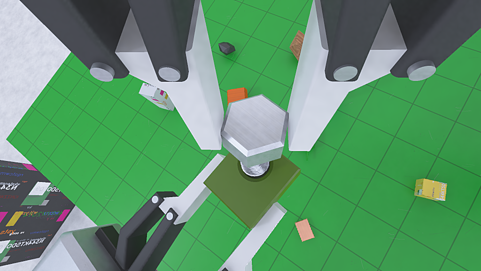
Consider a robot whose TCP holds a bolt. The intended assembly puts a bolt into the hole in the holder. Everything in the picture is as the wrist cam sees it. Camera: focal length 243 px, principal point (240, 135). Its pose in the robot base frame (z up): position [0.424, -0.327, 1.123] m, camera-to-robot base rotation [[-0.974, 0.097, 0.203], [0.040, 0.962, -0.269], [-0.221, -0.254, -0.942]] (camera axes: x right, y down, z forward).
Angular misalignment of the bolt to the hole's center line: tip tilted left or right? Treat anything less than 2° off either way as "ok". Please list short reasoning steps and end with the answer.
Tip at (254, 163)
30 mm back along its center line: (254, 140)
If it were straight, that would be at (243, 153)
The difference has a component of 11.1 px right
At about 2.21 px/mm, that's 11.1 / 2.21 = 5.0 mm
Its rear end leans asin(5.0 / 30) = 10° that way, so its tip points left
Answer: left

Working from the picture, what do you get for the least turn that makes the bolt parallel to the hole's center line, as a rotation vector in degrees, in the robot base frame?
[-11, 10, 0]

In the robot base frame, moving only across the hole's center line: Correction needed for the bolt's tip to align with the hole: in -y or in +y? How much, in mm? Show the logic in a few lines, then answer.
Move right ≈ -0.2 mm, along [-1.00, 0.04, 0.00]
Move down in the image ≈ -0.2 mm, along [0.04, 1.00, 0.00]
y: -0.2 × 0.04 + -0.2 × 1.0 = -0.2 mm
Answer: -y, 0.2 mm

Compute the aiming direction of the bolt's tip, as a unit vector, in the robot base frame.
[0.18, 0.19, -0.97]

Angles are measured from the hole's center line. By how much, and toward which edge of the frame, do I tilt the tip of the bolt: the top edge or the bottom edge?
11° toward the top edge

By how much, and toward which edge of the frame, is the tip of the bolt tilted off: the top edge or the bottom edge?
11° toward the bottom edge
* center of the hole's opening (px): (255, 163)
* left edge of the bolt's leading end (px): (241, 162)
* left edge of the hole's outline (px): (240, 164)
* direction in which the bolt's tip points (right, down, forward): [0.05, 0.45, 0.89]

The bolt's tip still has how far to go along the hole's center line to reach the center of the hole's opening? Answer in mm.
Hard to tell when looking along the axis: about 0 to 11 mm. A side view would help.
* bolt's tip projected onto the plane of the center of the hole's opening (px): (255, 164)
